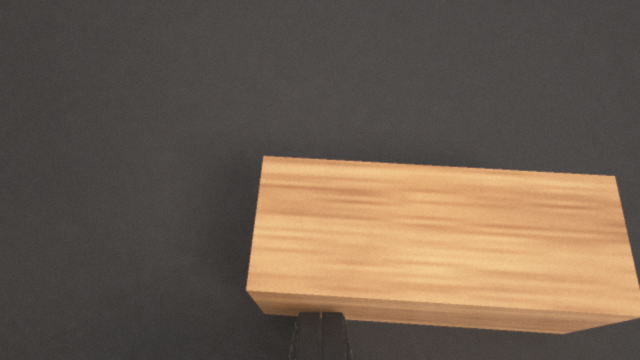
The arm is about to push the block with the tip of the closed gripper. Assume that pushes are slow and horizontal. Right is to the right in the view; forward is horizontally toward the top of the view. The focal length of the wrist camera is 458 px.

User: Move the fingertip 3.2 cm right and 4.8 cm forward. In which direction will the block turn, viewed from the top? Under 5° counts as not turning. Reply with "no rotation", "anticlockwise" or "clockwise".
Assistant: clockwise

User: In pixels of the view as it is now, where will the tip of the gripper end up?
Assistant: (408, 196)

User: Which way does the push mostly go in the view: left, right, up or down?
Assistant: up

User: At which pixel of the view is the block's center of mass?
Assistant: (423, 251)

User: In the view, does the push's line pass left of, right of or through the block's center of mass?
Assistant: Left of it

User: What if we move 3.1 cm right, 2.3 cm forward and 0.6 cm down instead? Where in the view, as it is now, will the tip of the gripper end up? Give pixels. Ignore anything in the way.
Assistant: (407, 267)

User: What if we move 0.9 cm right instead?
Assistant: (350, 334)
